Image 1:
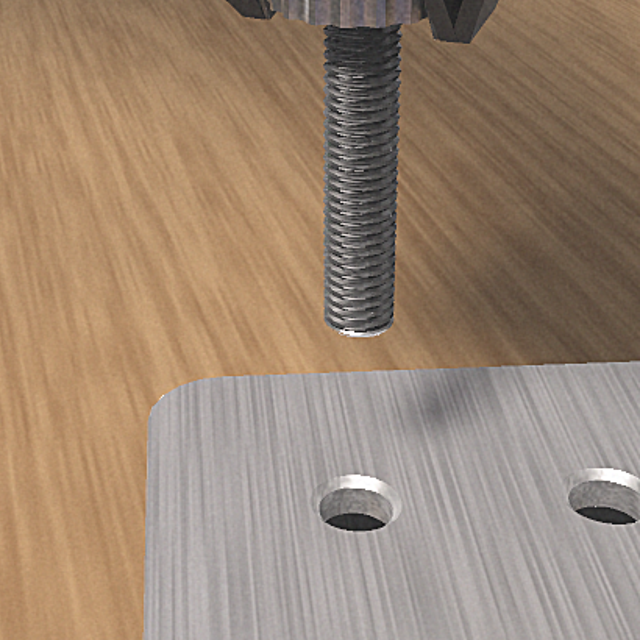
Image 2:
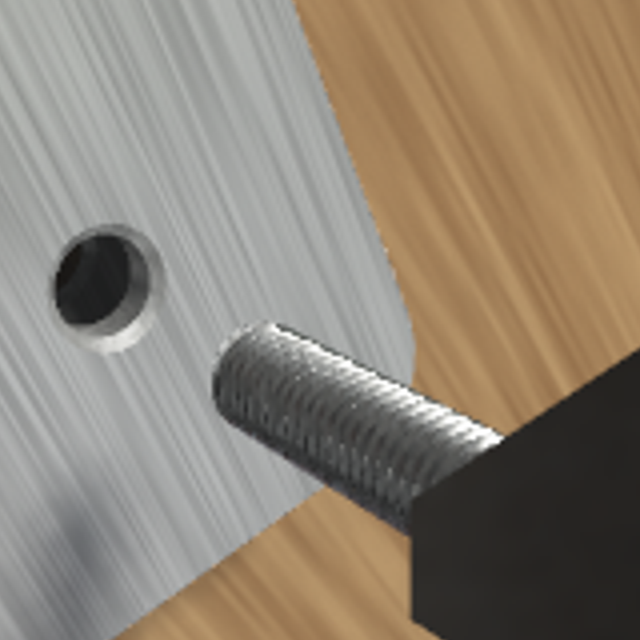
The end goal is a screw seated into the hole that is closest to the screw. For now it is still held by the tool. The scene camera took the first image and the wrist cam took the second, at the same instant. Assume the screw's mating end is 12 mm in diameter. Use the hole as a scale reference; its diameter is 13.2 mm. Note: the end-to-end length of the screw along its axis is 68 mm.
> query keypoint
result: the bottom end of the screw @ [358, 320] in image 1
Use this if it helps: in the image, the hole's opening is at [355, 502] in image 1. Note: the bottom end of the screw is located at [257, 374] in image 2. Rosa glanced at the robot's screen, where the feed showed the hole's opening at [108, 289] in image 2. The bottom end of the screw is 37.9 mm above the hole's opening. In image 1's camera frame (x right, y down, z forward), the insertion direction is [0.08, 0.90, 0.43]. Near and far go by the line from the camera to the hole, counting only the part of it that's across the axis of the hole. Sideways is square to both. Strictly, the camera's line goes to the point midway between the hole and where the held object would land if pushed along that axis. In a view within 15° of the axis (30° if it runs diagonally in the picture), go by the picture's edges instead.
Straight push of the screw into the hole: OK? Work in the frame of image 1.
Yes. It's lined up and straight, so push it straight in.

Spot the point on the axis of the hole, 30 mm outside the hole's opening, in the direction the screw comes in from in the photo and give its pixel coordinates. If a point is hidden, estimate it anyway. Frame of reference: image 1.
[357, 360]

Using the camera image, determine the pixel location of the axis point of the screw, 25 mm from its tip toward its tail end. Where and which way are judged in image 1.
[360, 186]

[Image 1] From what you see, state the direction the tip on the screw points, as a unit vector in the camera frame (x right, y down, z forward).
[0.08, 0.90, 0.44]

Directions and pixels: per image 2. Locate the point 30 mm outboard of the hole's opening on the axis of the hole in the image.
[222, 353]

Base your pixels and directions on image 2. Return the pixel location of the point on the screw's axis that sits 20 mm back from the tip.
[361, 433]

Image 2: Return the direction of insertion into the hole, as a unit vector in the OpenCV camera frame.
[-0.51, -0.38, 0.78]

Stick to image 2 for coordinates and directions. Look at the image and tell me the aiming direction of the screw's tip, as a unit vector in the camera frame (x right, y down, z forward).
[-0.50, -0.37, 0.78]

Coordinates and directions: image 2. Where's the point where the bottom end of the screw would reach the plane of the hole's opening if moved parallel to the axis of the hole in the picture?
[107, 290]

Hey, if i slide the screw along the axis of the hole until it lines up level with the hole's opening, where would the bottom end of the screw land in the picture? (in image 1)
[356, 502]
